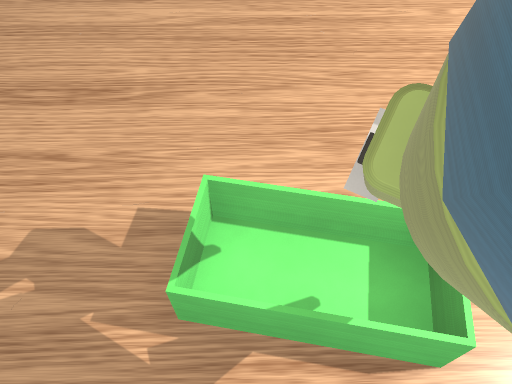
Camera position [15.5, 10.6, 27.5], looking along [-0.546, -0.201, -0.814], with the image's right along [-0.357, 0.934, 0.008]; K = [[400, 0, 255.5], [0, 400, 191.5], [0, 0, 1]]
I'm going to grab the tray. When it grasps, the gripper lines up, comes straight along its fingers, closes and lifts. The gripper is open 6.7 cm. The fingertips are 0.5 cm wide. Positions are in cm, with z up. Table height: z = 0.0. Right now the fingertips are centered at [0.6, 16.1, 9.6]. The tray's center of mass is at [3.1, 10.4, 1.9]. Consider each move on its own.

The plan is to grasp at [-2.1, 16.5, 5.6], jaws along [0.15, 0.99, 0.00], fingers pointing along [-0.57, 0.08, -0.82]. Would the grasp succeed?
No.

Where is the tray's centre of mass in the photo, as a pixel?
[315, 270]

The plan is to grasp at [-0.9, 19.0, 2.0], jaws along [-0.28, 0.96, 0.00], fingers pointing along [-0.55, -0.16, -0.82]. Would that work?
Yes.

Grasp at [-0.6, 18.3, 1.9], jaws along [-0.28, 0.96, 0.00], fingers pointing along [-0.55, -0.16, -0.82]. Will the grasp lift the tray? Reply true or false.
true

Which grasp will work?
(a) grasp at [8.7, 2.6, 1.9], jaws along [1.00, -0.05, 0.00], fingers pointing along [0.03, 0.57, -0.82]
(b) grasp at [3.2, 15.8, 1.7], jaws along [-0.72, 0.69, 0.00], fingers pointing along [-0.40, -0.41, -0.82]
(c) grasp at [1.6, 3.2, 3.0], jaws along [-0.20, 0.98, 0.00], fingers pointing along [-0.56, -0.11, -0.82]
(c)

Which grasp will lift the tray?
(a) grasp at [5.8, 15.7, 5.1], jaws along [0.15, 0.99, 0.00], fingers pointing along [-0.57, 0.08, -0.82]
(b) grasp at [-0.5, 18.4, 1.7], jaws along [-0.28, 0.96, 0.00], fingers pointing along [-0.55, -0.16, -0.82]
(b)

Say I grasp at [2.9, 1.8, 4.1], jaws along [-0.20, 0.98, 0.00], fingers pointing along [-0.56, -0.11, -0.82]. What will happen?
It's held firmly, and lifts cleanly.

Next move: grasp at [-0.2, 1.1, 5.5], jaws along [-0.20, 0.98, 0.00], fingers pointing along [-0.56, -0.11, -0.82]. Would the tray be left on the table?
Yes.

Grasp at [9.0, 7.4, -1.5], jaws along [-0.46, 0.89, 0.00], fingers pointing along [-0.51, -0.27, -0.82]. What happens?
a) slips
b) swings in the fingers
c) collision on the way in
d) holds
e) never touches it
c
